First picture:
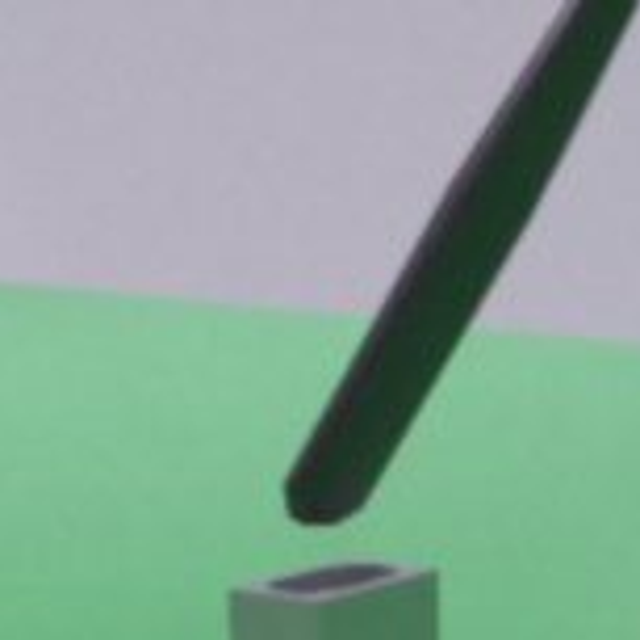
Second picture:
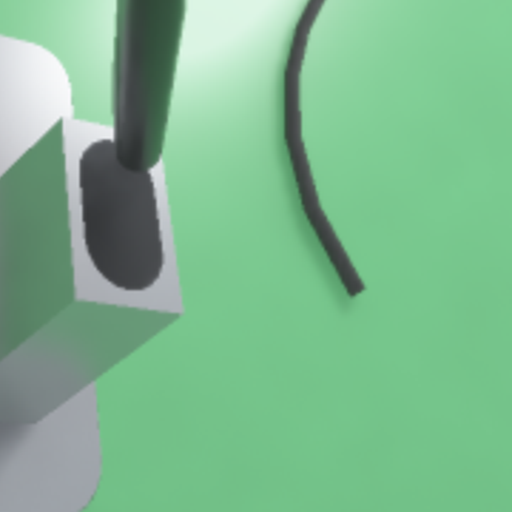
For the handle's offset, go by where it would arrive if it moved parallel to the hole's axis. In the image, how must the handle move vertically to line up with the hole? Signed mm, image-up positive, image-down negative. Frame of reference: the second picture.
-8.2 mm

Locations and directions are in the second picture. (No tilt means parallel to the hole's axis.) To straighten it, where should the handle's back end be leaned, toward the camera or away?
It should be leaned away from the camera.

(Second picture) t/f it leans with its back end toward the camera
true

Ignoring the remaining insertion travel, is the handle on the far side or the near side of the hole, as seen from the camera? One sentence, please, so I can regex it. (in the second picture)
It is on the far side.

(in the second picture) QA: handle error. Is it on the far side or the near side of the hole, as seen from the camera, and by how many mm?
Far side, 3.2 mm
